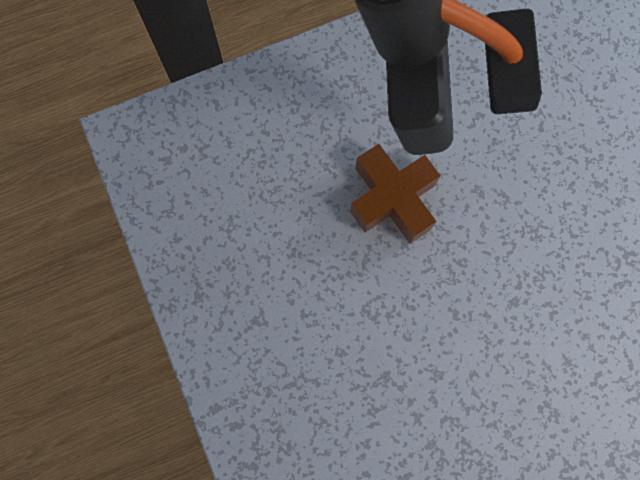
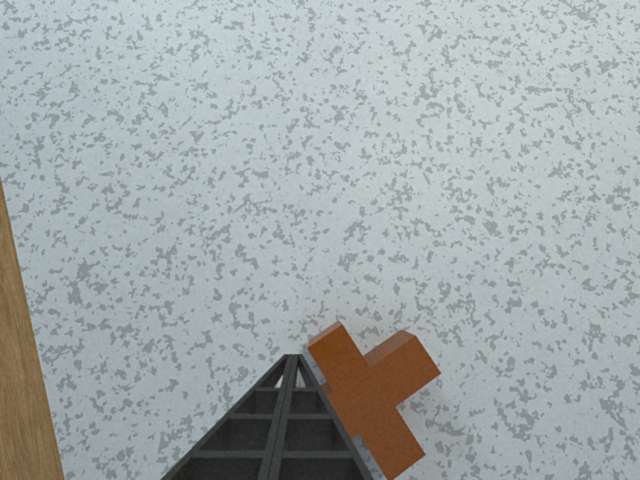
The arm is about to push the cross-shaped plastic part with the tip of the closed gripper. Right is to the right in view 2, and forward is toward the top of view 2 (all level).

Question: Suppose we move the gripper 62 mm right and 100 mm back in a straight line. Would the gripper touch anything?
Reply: No
